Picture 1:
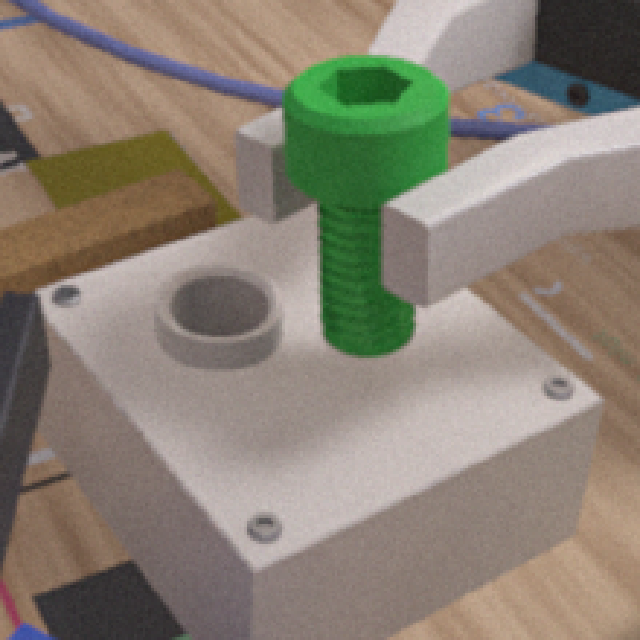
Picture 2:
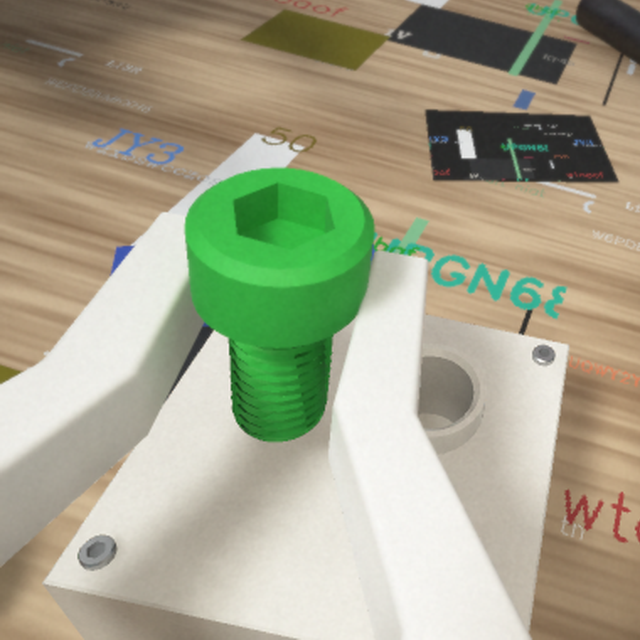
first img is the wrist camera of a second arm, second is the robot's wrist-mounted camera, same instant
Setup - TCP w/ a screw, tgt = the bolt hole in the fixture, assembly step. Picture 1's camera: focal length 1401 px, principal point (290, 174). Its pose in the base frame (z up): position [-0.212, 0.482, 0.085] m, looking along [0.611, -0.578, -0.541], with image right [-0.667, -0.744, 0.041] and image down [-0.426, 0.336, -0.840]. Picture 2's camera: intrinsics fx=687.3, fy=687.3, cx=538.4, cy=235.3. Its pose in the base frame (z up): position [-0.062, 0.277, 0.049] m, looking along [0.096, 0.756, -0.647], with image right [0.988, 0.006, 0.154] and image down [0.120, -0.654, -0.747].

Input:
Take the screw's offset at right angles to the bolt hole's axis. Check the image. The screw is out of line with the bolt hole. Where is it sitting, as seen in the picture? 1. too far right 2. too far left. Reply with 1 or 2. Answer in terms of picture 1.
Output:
1
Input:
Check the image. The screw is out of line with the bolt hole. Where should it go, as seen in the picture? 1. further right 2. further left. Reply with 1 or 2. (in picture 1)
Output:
2
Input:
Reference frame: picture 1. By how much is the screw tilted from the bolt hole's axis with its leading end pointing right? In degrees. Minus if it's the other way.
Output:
4
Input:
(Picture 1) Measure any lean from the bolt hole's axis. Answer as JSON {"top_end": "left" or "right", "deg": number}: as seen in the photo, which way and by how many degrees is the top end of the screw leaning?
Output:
{"top_end": "left", "deg": 4}
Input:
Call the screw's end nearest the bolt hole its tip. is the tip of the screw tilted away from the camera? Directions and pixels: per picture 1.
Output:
no
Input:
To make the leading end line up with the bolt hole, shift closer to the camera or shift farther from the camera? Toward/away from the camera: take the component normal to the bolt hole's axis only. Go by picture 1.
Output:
Farther
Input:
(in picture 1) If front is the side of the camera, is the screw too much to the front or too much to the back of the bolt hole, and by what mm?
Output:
Too much to the front, 11.3 mm.
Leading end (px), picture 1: (367, 330)
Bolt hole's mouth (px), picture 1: (219, 300)
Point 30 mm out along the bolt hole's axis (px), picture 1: (222, 152)
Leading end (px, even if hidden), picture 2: (280, 405)
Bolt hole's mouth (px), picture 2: (430, 387)
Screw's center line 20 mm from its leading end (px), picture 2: (282, 331)
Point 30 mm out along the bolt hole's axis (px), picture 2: (439, 280)
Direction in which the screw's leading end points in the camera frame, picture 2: [-0.24, 0.75, 0.62]
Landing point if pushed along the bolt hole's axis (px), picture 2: (282, 419)
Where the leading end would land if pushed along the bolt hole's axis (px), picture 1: (366, 351)
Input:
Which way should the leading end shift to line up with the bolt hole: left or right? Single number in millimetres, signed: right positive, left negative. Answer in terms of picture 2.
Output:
27.1
